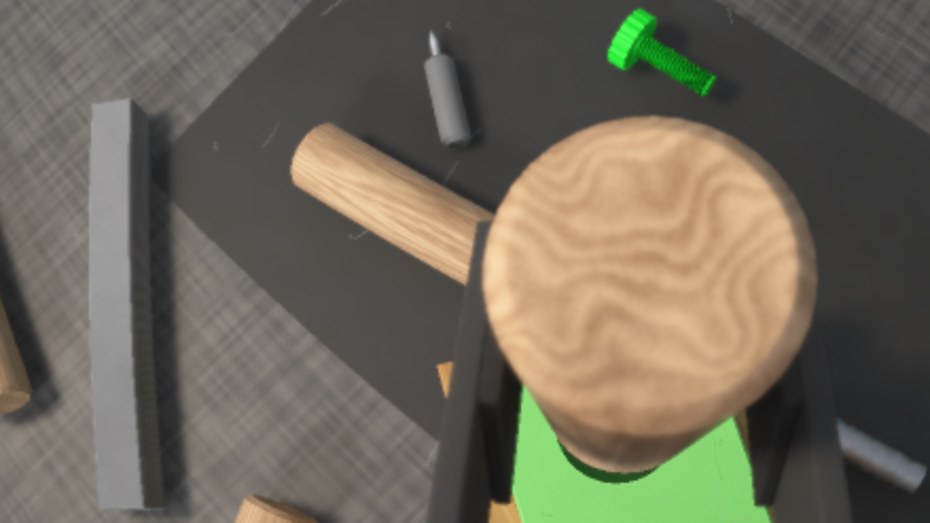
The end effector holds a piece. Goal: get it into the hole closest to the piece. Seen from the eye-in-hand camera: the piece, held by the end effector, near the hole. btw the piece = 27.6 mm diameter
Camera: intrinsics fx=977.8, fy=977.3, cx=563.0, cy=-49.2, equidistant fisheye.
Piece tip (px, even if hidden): (625, 394)
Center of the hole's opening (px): (617, 423)
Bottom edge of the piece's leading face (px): (626, 461)
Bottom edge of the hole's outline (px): (617, 483)
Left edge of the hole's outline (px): (555, 424)
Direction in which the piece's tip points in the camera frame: [0.04, 0.54, 0.84]
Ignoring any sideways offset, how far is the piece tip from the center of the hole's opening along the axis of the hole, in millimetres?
Unclear from nearly end-on: roughly 63 to 88 mm. A side view would settle it.
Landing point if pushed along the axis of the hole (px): (618, 426)
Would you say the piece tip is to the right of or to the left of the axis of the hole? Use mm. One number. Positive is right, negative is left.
0
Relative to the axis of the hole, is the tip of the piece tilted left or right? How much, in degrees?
0°
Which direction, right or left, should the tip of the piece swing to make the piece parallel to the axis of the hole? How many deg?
0°
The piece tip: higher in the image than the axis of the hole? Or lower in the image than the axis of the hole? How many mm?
Lower, 1 mm
